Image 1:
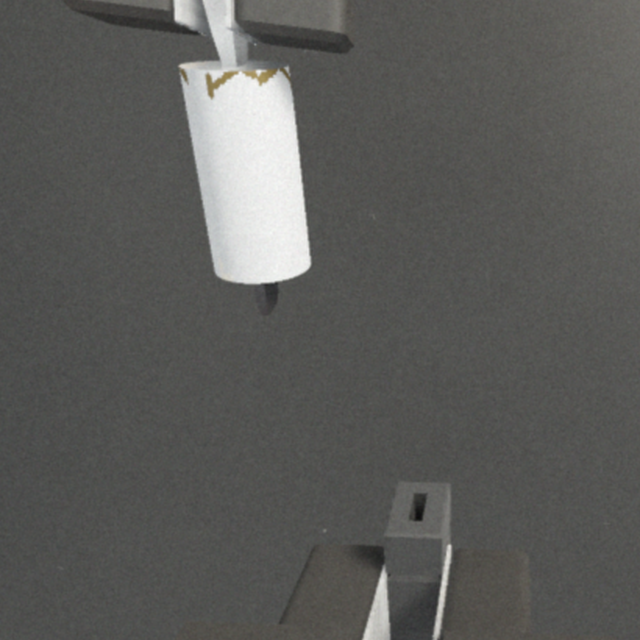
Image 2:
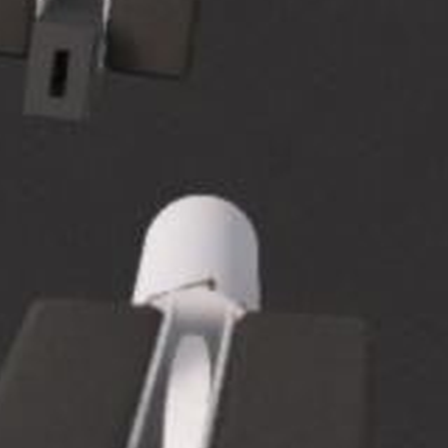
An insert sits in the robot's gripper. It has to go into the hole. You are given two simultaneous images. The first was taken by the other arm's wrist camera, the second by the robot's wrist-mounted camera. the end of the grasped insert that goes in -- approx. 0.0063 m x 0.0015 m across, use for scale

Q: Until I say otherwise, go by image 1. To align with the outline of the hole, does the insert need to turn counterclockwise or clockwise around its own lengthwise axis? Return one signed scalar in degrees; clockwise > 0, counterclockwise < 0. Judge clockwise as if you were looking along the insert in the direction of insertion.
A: 2
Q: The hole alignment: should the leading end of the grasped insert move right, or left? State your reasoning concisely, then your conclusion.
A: Tip at (269, 309), hole at (418, 506)
Gap along the axis ≈ 28.6 mm
Pushed straight in, it lands at (291, 467)
Its miss has a component of 122.1 px left
Scale that way ≈ 6.31 px/mm
Offset = 122.1 / 6.31 = 19.4 mm
Answer: right
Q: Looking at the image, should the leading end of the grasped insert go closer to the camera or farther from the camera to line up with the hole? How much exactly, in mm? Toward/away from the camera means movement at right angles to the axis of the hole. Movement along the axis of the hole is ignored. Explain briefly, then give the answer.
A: Image 1: tip at (269, 309), hole at (418, 506)
Image 2: tip at (203, 231), hole at (59, 73)
Let g be the gap along the axis, d the offset away from image 1's camera, and s the offset to the right in image 1
s ≈ -19.4 mm
In image 1 it looks 30.2 mm out along the axis: 0.79 g + 0.61 d + 0.07 s = 30.2
In image 2 it looks 24.3 mm across the axis (right is positive): 0.59 d - 0.8 s = 24.3
Solving: g = 28.5 mm, d = 14.9 mm
Answer: 14.9 mm closer
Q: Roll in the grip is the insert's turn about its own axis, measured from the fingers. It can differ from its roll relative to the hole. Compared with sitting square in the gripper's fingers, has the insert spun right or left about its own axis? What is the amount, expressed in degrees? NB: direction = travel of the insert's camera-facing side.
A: 4° left
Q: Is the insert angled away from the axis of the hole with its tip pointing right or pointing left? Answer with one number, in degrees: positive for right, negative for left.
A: 0
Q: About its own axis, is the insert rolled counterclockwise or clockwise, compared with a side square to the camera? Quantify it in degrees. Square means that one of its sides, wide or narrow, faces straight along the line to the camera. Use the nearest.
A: 18° clockwise
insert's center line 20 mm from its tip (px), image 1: (250, 172)
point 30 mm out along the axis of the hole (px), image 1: (411, 331)
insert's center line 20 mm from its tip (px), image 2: (196, 299)
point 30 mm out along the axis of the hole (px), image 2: (23, 136)
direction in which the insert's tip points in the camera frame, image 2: [-0.06, -0.23, 0.97]
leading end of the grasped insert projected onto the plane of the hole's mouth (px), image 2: (210, 158)
